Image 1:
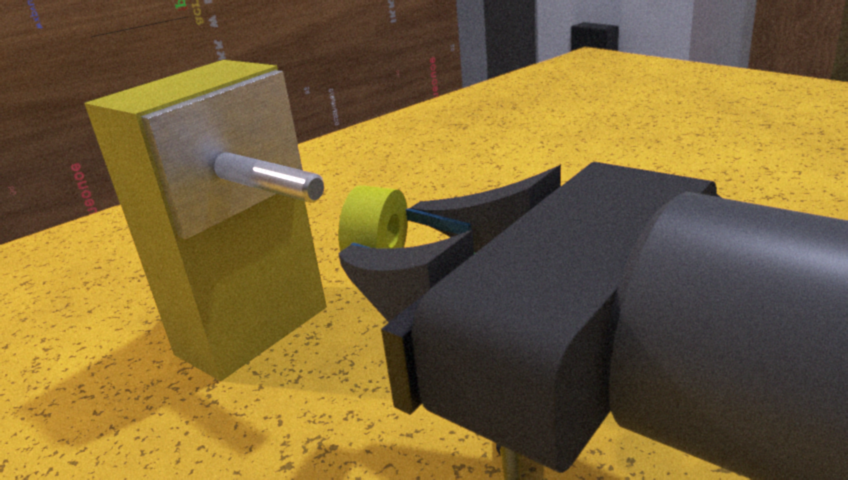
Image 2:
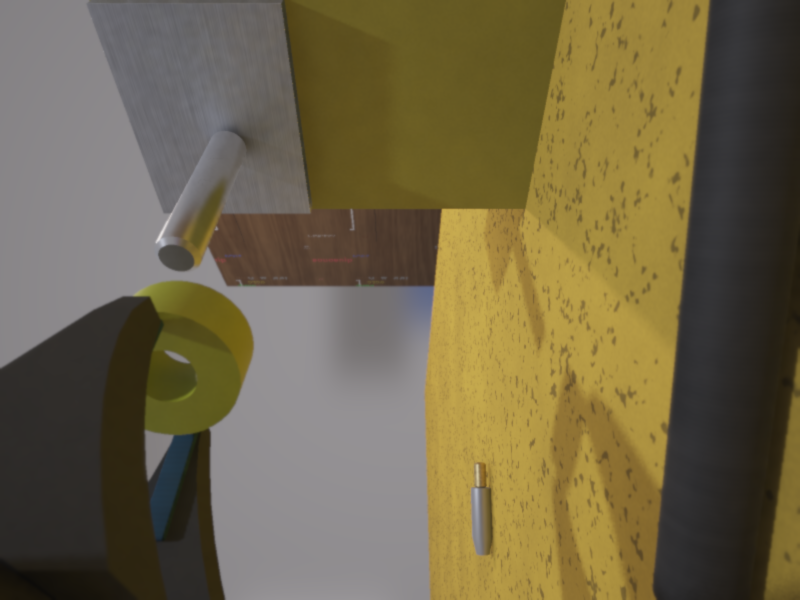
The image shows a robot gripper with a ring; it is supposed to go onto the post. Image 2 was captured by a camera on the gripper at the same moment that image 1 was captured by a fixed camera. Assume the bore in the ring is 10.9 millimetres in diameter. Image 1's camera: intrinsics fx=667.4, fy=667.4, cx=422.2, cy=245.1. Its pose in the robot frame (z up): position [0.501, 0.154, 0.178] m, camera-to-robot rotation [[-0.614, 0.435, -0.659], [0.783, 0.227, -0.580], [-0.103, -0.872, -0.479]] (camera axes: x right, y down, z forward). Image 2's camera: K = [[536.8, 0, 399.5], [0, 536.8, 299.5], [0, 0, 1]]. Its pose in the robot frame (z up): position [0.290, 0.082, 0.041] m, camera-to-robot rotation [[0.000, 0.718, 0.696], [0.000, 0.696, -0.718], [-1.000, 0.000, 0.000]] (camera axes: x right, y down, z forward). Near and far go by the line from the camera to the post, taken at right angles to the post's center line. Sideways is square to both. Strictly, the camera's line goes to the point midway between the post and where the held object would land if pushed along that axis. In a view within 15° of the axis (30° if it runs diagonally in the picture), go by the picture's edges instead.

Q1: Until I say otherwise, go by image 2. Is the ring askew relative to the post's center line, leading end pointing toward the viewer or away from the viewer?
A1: Away
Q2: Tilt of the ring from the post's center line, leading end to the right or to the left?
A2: Right
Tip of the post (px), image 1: (315, 189)
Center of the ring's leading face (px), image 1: (356, 225)
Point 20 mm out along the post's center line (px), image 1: (359, 200)
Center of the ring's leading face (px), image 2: (187, 339)
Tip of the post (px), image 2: (176, 258)
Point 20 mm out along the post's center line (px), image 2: (145, 324)
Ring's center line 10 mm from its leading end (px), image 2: (170, 367)
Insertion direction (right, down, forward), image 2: [0.00, -0.70, 0.72]
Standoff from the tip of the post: 20.7 mm
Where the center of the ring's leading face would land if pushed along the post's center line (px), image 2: (213, 271)
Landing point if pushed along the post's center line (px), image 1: (311, 212)
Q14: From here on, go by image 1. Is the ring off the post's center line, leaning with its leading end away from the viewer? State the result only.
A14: No
